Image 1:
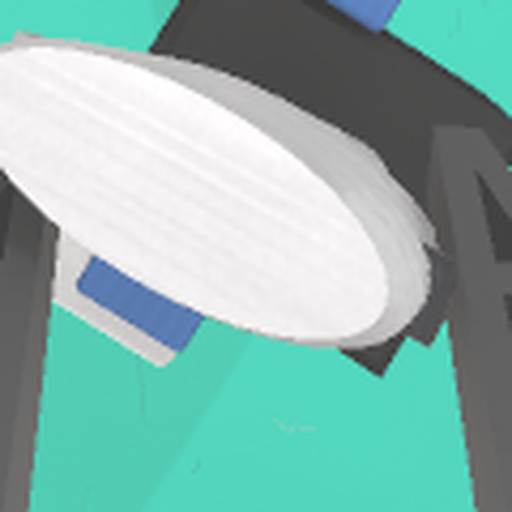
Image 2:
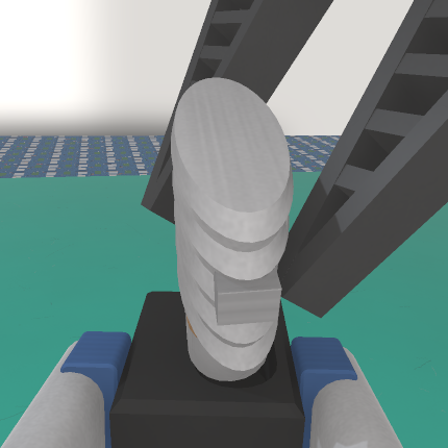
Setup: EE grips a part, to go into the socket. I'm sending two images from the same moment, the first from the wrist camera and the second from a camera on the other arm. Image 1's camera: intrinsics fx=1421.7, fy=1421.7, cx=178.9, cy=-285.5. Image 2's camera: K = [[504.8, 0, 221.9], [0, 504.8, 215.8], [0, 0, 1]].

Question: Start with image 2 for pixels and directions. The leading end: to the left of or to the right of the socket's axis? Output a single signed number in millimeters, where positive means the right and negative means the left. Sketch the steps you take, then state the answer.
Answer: Leading end at [223, 324], socket at [235, 342]
Gap along the axis ≈ 4.1 mm
Pushed straight in, it lands at [223, 342]
Its miss has a component of 11.8 px to the left
Scale that way ≈ 4.96 px/mm
Offset = 11.8 / 4.96 = 2.4 mm
Answer: -2.4

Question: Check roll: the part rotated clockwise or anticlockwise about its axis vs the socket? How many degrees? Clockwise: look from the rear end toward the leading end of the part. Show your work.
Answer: Across its leading end, its midline runs from [188, 327] to [259, 321]
Matched to the socket, that would run from [188, 323] to [259, 325]
So it's rolled about 8° anticlockwise
Answer: 8° anticlockwise

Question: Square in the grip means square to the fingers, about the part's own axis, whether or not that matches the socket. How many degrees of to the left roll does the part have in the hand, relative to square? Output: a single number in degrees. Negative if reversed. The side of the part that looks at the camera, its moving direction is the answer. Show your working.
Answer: Across its leading end, its midline runs from [188, 327] to [259, 321]
Square in the fingers, that would run from [193, 340] to [252, 310]
So it's rolled about 27° to the left
Answer: 27

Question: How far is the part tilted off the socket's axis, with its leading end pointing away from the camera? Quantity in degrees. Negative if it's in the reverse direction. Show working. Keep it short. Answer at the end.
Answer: If it were straight, the part would be seen about 59° from end-on
It's seen about 41° from end-on
Its rear end leans 59 - 41 = 18° nearer to the camera, so its leading end points further from the camera
Answer: 18
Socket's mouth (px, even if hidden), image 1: [268, 184]
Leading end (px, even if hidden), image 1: [279, 173]
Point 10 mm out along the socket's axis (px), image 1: [270, 204]
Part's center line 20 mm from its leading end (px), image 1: [234, 178]
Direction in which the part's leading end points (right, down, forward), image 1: [0.29, 0.27, 0.92]
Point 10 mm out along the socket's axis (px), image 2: [236, 298]
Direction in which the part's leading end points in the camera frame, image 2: [-0.02, 0.80, 0.60]
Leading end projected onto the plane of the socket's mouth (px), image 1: [278, 166]

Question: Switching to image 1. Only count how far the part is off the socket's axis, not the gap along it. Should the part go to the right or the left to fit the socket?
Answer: It should go to the left.
